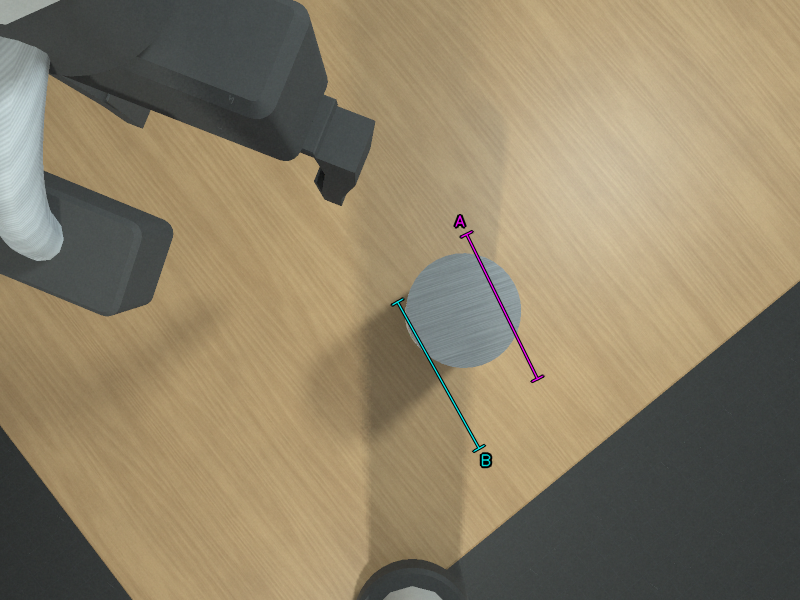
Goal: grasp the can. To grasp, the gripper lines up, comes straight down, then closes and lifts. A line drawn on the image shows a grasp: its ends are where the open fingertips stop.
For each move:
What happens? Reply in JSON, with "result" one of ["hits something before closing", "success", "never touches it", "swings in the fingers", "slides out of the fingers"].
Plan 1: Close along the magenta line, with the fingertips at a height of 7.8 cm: {"result": "slides out of the fingers"}
